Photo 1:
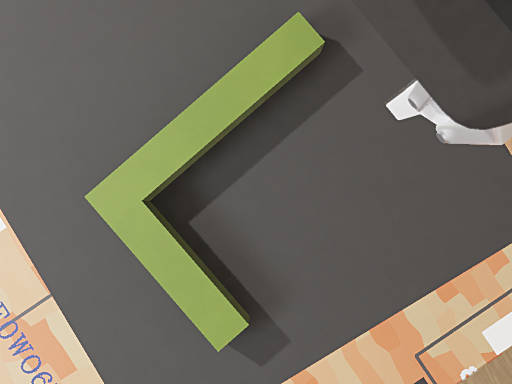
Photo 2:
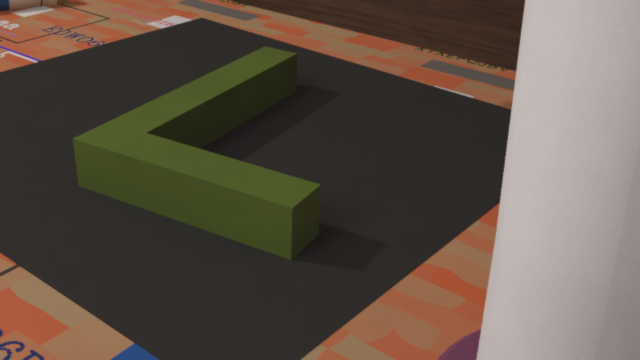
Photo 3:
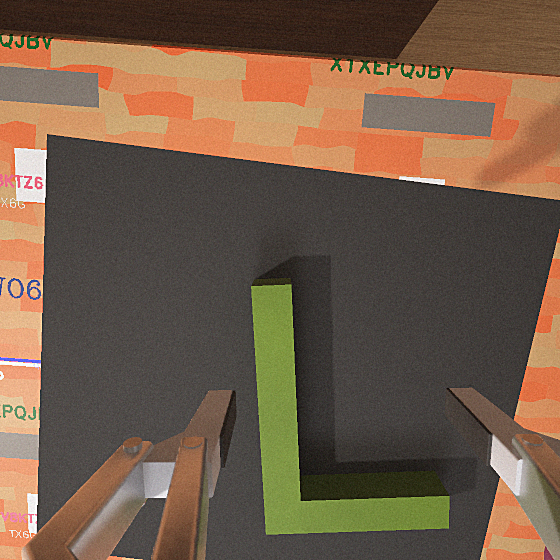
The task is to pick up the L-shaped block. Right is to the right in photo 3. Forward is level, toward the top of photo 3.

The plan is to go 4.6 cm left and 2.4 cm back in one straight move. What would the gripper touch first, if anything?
Nothing
